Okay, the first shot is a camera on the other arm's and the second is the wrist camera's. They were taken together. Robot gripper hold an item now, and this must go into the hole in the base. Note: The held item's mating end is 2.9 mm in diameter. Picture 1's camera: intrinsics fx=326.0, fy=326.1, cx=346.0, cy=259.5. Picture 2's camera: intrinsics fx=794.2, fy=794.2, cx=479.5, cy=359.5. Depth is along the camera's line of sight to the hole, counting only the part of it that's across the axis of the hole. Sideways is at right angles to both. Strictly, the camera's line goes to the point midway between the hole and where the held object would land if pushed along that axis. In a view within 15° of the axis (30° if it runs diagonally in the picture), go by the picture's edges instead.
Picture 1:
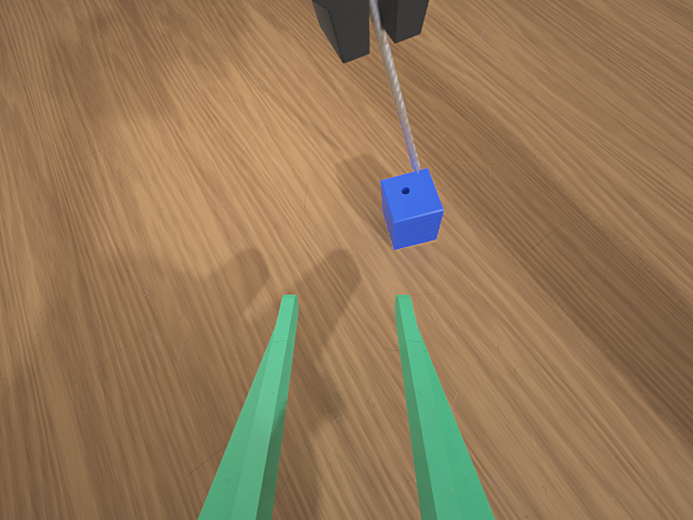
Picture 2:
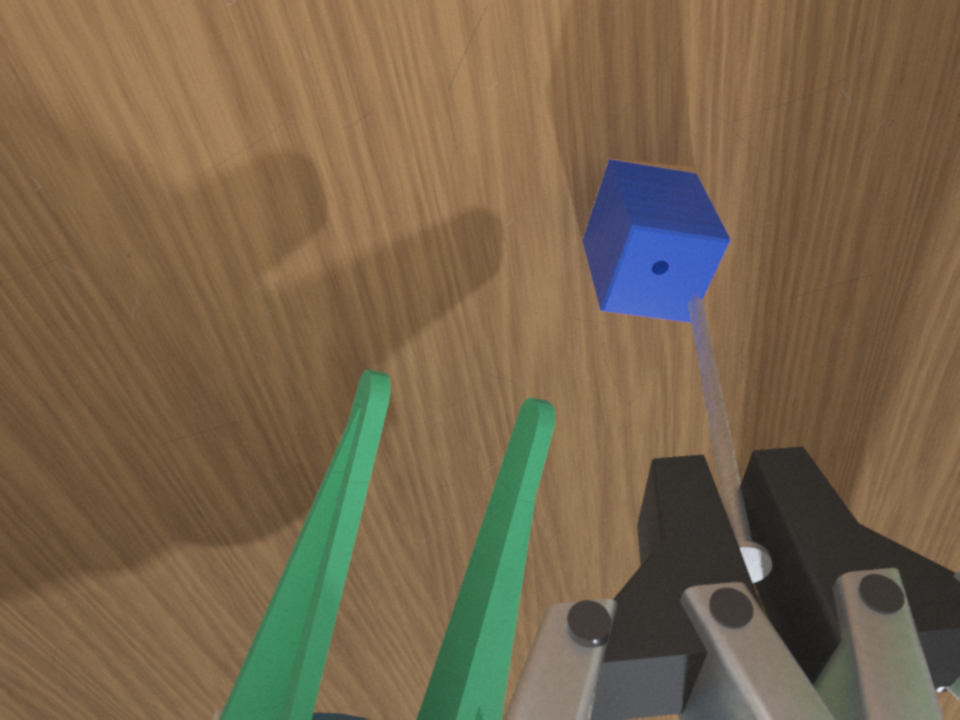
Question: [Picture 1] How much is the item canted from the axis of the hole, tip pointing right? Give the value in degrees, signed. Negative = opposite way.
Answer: 13
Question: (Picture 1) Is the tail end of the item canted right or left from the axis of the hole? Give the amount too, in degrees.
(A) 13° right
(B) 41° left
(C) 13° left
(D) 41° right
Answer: C
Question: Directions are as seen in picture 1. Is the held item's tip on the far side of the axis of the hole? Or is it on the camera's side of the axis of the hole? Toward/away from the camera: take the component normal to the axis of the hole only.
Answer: Far side
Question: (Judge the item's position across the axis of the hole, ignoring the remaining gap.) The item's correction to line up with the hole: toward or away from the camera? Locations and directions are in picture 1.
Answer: Toward
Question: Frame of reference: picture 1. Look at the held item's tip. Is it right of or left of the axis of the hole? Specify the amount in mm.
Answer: 4.4 mm right
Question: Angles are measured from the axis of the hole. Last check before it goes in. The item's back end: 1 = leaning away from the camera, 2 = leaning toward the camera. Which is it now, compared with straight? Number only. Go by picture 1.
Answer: 1
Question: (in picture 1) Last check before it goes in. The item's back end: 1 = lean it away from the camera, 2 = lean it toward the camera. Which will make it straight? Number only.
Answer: 2
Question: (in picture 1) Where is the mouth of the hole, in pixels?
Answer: x=405, y=190
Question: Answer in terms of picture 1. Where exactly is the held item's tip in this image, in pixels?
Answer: x=417, y=173
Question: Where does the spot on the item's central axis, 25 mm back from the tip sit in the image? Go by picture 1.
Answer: x=404, y=125
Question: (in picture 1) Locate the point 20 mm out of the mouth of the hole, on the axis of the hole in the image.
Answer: x=407, y=159
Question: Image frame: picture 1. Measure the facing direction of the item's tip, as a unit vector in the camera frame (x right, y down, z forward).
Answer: [0.35, 0.40, 0.85]
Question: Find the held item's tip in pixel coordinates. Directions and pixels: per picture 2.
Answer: x=694, y=294
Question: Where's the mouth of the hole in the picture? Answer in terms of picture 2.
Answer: x=660, y=267
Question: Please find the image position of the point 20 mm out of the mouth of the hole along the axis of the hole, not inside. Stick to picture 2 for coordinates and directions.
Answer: x=683, y=330
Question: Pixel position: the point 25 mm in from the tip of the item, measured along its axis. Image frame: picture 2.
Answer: x=707, y=365
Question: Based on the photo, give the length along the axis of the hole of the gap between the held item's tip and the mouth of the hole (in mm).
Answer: 8.7
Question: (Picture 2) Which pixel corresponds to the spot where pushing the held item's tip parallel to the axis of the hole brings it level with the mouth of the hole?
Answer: x=683, y=268
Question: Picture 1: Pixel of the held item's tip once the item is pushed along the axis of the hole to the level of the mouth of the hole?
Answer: x=416, y=186
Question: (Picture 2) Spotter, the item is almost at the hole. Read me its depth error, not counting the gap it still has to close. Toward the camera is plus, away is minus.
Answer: -2.5 mm
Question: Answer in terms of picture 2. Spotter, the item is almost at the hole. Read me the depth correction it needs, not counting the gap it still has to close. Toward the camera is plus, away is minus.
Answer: +2.5 mm
